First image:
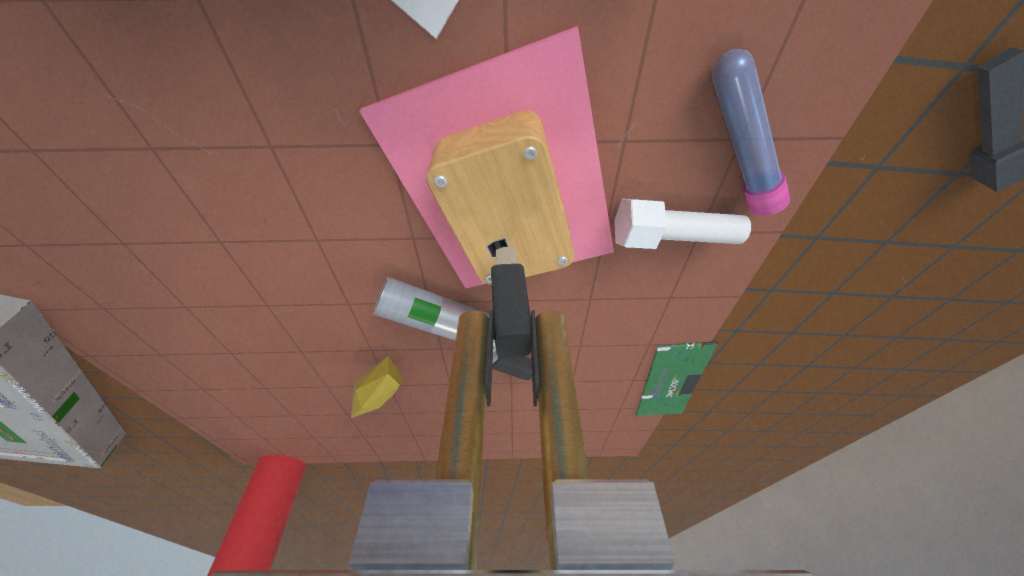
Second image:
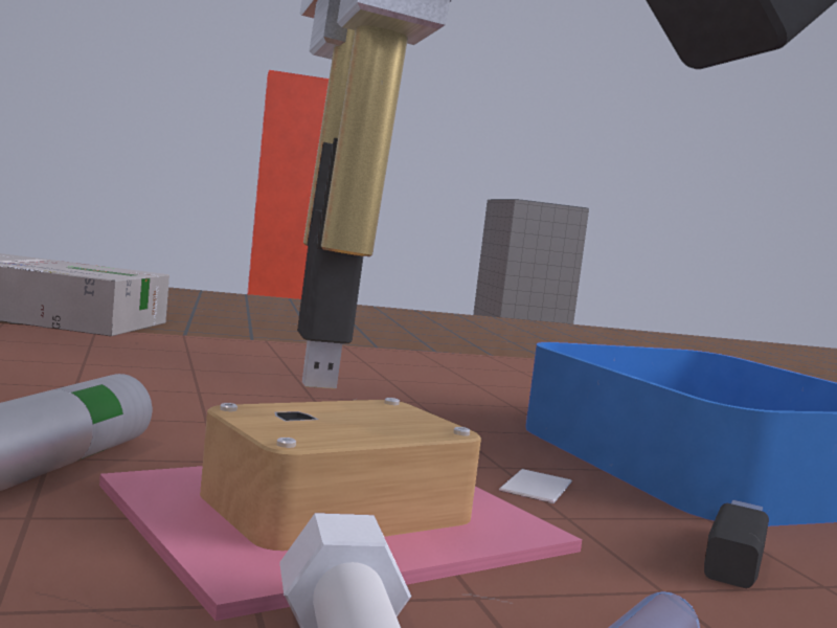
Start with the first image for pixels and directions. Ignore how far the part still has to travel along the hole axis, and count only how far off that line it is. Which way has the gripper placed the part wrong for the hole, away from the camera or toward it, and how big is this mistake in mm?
Toward the camera, 4.8 mm.
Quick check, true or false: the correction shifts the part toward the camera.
False
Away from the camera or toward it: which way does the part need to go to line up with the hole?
away
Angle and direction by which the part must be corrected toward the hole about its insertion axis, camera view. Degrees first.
18° counterclockwise
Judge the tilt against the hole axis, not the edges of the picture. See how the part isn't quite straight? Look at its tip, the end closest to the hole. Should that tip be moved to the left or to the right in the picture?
Right
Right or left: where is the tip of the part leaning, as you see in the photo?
left
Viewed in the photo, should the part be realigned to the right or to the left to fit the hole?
Left
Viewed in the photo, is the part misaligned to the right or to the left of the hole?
Right
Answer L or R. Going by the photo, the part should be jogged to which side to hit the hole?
L
